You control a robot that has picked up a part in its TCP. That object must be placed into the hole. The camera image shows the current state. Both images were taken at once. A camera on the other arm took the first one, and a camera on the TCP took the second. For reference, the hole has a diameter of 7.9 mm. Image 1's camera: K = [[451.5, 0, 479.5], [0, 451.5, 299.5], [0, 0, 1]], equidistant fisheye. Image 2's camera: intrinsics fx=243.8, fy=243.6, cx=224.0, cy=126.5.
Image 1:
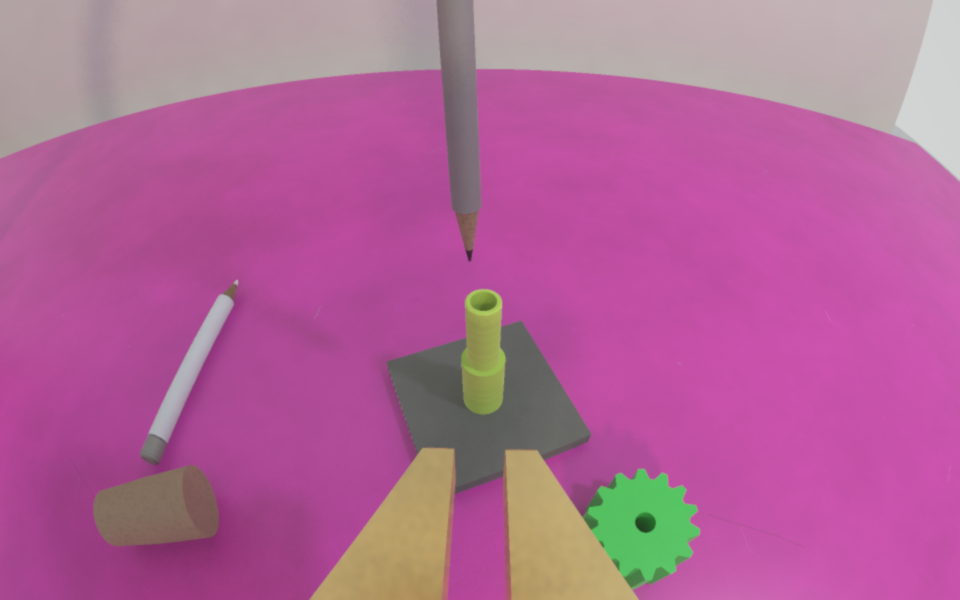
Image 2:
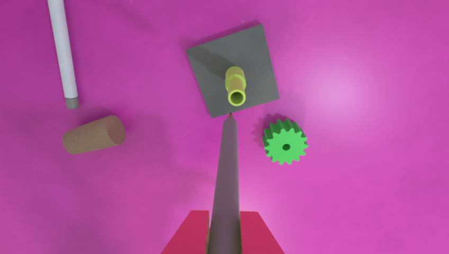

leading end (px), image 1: (469, 260)
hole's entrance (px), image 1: (483, 301)
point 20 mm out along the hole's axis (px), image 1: (483, 246)
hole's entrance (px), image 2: (236, 98)
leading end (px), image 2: (230, 113)
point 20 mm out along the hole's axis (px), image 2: (237, 111)
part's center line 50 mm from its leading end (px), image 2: (228, 161)
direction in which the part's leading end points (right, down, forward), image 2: [0.04, -0.39, 0.92]
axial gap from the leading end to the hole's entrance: 17.5 mm
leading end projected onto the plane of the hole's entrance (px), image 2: (230, 101)
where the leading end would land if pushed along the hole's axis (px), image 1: (470, 308)
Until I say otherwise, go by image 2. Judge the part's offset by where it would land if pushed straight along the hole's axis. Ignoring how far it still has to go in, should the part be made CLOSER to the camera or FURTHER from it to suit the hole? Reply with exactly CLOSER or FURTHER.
CLOSER
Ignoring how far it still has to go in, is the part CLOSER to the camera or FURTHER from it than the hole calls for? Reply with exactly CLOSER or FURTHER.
FURTHER
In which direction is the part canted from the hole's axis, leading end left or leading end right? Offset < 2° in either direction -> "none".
none
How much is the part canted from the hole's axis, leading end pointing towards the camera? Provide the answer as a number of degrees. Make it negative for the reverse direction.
-4
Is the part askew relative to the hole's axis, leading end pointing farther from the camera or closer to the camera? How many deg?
farther, 4°
